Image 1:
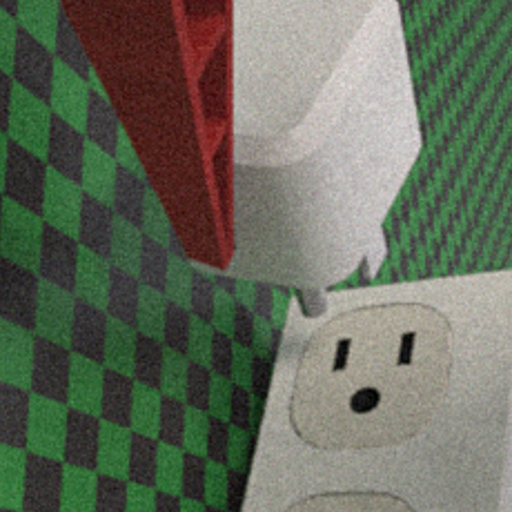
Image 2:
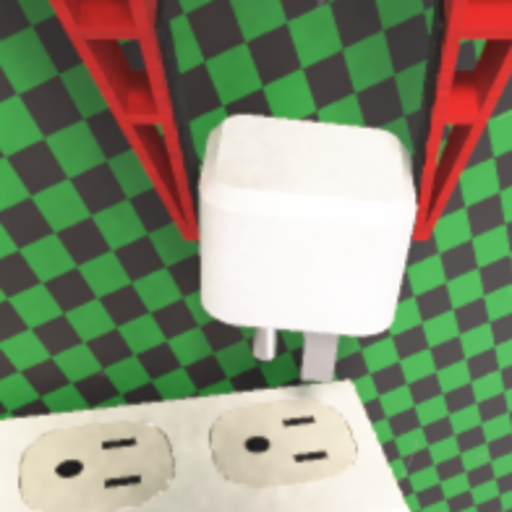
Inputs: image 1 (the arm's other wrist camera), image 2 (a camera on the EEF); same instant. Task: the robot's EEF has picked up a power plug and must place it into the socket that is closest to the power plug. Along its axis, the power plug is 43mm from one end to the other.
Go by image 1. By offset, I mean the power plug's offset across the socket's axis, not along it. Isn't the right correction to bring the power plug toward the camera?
Yes
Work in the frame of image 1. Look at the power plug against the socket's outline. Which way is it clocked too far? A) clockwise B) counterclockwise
A
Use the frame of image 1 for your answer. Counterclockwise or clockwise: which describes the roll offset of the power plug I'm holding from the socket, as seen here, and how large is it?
Clockwise, 14°.
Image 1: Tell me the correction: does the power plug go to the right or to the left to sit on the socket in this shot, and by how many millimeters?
To the left, 1.0 millimeters
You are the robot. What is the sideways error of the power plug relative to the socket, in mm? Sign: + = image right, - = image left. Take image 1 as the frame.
+1.0 mm
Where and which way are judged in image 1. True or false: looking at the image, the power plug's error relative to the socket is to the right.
True
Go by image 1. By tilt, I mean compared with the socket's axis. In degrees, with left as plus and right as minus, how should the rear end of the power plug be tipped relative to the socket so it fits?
+7°
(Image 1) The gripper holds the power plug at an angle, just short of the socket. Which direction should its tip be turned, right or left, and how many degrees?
Right, 7 degrees
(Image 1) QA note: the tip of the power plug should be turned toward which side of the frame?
Right
